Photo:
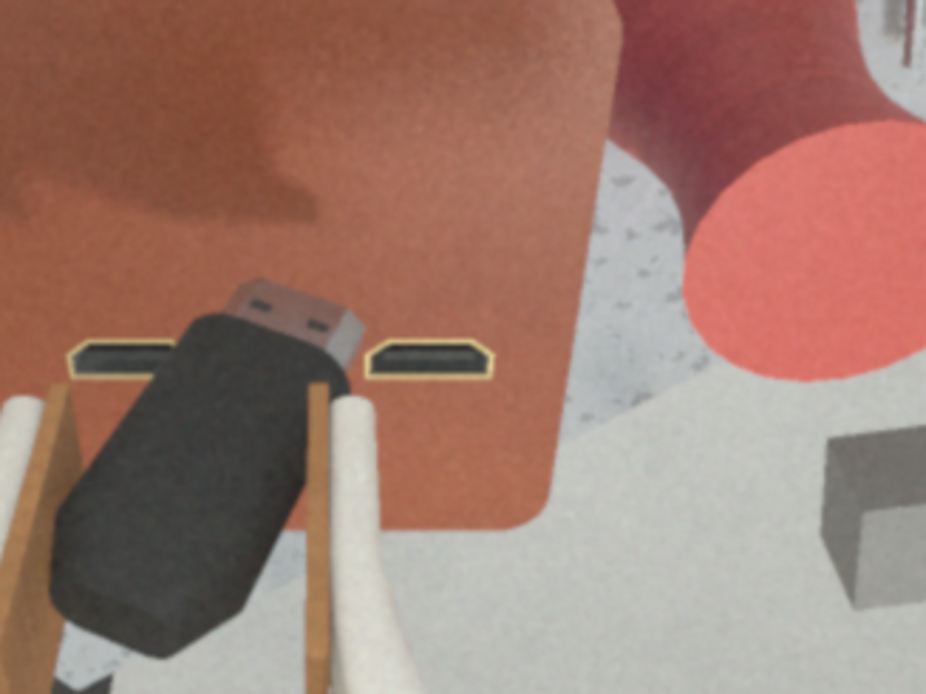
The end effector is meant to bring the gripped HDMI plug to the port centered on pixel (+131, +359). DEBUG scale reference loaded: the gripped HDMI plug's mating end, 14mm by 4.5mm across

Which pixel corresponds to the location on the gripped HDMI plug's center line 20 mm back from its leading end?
(222, 438)
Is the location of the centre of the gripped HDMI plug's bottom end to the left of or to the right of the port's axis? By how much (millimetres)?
18.2 mm right
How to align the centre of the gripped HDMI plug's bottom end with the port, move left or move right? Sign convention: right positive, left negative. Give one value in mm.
-18.2
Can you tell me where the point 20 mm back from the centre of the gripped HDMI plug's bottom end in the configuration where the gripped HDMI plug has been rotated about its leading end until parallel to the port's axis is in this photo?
(298, 444)
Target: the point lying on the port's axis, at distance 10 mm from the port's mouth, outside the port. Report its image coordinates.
(119, 416)
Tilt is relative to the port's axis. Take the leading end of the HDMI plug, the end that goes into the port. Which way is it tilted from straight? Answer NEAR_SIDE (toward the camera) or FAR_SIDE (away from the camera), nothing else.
NEAR_SIDE
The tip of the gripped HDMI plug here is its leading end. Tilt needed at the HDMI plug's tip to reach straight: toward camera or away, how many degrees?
Away, 4°
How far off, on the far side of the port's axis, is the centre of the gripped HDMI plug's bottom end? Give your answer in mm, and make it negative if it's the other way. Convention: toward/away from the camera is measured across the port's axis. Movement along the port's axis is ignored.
-21.7
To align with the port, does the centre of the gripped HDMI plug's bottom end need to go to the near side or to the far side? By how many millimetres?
21.7 mm to the far side
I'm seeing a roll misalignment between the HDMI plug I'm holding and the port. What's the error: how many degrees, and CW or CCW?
8° CW
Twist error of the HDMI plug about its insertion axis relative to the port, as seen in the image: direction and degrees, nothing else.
clockwise 8°
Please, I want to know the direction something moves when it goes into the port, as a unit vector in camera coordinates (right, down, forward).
[0.00, -0.57, 0.82]
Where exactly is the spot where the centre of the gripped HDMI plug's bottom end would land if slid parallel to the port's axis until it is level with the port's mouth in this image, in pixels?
(304, 234)
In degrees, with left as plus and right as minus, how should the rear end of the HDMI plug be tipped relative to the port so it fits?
-20°
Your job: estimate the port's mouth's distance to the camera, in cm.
14.6 cm
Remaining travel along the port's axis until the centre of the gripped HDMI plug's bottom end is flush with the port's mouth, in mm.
13.2 mm
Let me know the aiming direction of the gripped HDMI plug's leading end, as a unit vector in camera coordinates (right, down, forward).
[0.34, -0.55, 0.76]
